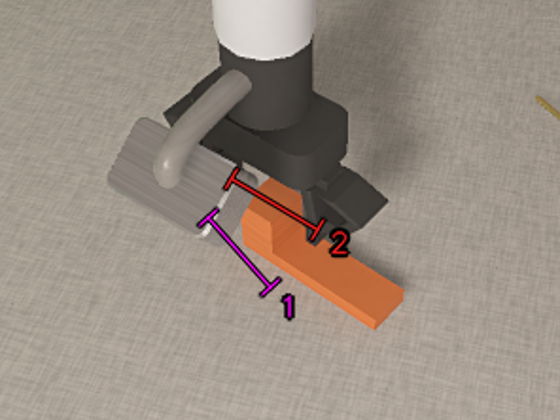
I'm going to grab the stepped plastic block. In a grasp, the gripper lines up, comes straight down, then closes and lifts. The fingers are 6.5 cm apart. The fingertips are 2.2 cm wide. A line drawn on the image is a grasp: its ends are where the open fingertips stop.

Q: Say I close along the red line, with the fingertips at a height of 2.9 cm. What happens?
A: It's held firmly, and lifts cleanly.
